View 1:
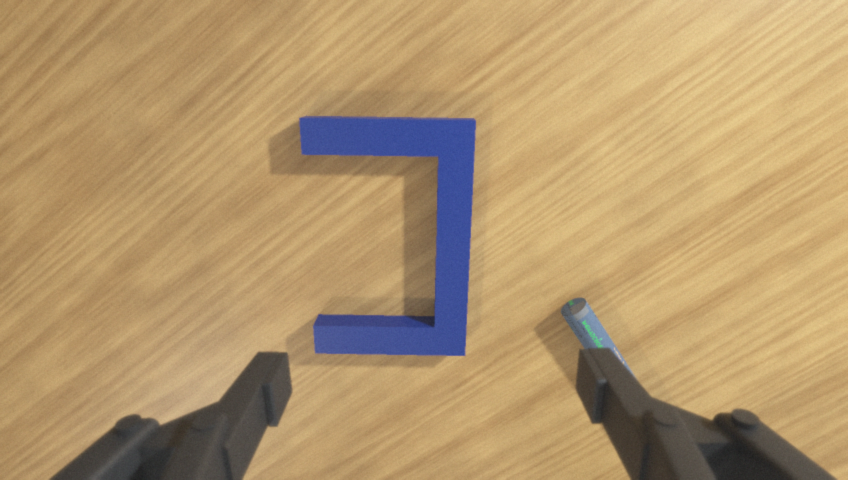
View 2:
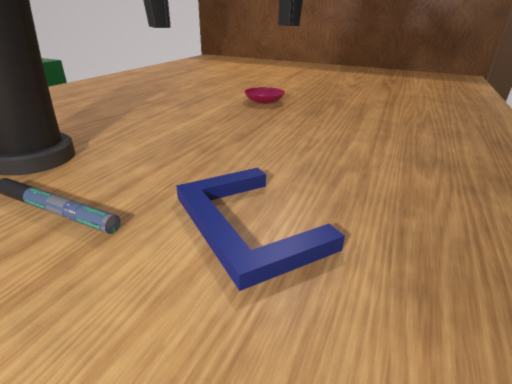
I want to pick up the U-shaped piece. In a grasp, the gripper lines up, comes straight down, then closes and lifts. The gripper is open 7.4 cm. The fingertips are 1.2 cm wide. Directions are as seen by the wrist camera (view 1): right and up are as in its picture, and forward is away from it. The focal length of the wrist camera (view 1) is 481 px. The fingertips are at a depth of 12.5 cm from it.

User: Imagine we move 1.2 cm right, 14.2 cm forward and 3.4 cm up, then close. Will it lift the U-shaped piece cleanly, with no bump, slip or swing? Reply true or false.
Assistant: true

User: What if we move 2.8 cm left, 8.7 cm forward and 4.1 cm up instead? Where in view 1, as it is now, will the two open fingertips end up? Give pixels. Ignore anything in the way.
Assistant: (281, 225) and (448, 222)

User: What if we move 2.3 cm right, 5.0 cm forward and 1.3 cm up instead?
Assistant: (390, 298) and (595, 295)

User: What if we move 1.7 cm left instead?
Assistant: (225, 371) and (510, 368)

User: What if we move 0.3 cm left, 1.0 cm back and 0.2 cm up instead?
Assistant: (267, 373) and (577, 370)
